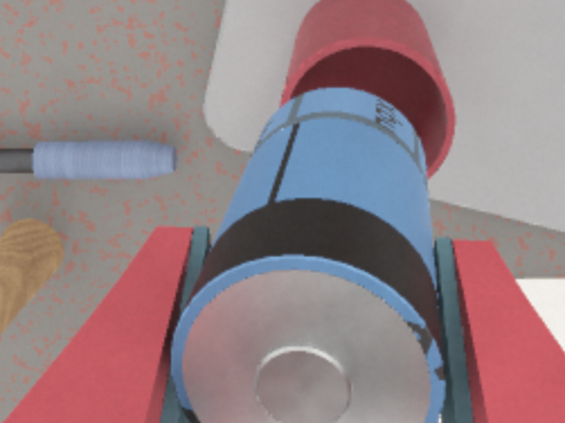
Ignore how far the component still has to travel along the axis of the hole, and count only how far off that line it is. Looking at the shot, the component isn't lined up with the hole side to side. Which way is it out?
Left
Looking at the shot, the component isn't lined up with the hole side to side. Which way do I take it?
Right
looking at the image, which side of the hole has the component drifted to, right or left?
left
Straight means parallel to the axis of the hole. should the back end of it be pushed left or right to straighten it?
right
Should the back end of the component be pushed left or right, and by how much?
Right, 3.1°
